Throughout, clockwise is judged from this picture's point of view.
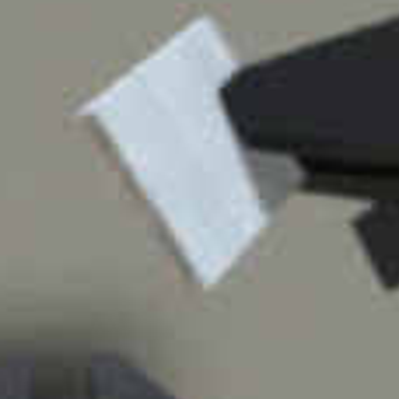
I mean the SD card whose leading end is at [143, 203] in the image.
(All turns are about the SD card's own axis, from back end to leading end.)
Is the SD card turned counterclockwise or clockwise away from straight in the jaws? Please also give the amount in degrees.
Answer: clockwise, 9 deg

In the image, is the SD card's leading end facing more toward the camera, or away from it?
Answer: toward
